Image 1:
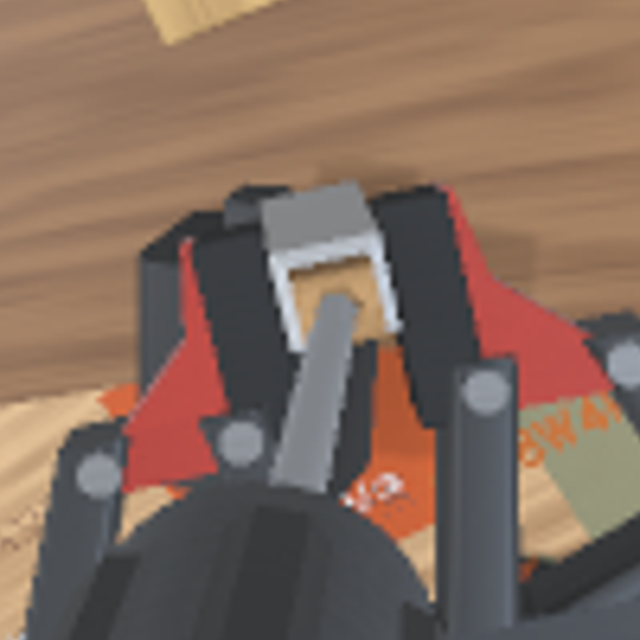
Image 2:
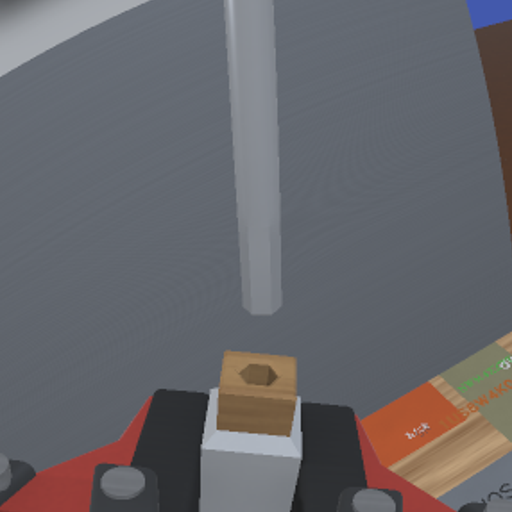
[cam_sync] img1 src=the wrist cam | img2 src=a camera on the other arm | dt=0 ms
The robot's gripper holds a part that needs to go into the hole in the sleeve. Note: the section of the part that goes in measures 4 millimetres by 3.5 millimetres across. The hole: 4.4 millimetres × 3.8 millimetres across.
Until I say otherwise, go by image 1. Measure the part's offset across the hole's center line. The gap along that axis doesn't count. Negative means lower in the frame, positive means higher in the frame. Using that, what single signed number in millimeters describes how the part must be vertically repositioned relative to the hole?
-1.5 mm
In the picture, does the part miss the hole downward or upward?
It misses upward in the picture.
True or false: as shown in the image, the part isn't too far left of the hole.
False
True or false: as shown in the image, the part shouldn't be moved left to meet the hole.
True
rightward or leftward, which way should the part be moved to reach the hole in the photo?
rightward
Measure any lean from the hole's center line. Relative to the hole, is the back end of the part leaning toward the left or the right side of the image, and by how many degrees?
Toward the left side, 7 degrees
